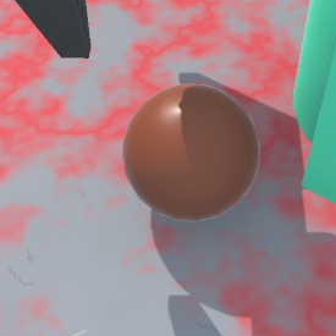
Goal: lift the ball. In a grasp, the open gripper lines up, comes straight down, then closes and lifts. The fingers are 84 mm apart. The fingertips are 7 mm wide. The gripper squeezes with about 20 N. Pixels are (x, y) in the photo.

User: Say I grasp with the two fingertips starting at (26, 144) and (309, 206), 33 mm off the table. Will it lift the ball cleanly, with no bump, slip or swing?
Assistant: No.
